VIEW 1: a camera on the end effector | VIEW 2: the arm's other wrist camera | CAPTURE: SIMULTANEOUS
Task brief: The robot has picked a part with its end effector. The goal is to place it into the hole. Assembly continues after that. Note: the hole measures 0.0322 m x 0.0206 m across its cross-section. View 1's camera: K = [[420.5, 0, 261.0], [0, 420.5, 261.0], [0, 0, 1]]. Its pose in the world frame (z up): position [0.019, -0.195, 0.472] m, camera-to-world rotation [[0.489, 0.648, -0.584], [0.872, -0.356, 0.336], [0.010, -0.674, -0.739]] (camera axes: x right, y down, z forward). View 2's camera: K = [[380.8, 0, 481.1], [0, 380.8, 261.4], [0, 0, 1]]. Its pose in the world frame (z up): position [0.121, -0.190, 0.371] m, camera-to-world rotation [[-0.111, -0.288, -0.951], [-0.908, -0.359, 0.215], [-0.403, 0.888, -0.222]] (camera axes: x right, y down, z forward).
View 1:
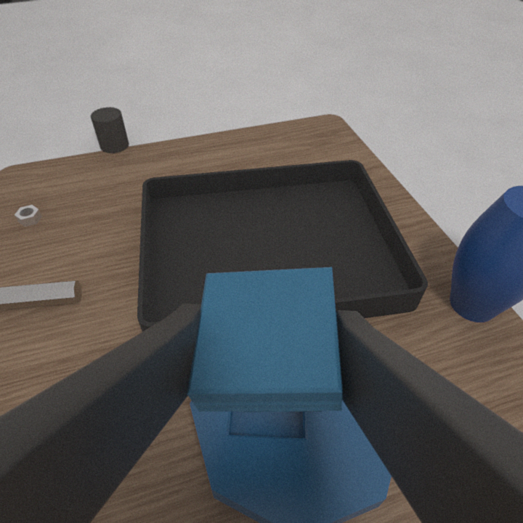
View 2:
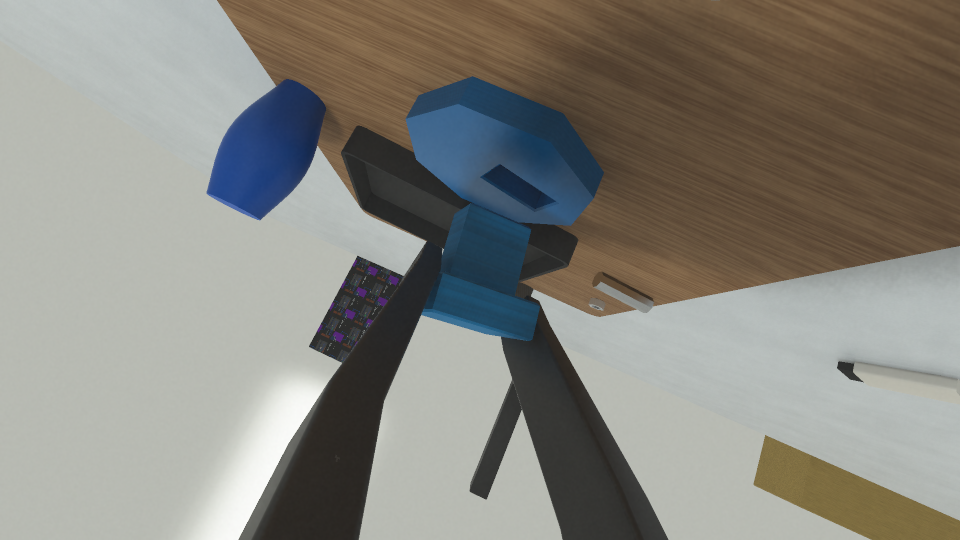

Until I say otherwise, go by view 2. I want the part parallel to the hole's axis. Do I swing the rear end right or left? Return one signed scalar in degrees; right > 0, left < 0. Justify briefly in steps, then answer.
Leading end at (492, 219)
50 mm back along its center line: (464, 323)
If it were straight, that would be at (447, 317)
The difference has a component of 17.5 px right
At about 2.28 px/mm, that's 17.5 / 2.28 = 7.7 mm
Its rear end leans asin(7.7 / 50) = 9° that way, so its leading end points left
Final answer: -9
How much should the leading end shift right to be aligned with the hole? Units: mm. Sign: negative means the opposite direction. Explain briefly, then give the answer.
Leading end at (492, 219), hole at (518, 190)
Gap along the axis ≈ 18.6 mm
Pushed straight in, it lands at (508, 185)
Its miss has a component of 11.2 px left
Scale that way ≈ 2.09 px/mm
Offset = 11.2 / 2.09 = 5.4 mm
Final answer: 5.4
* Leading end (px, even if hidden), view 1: (281, 388)
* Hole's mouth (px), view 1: (267, 411)
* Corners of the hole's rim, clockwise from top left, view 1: (233, 387), (304, 391), (305, 437), (228, 433)
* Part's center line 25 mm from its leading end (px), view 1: (274, 360)
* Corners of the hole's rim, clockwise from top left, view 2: (482, 177), (500, 165), (556, 202), (534, 210)
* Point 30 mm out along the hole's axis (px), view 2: (493, 245)
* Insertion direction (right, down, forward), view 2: [0.40, -0.89, 0.22]
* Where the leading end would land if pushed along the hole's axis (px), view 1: (279, 407)
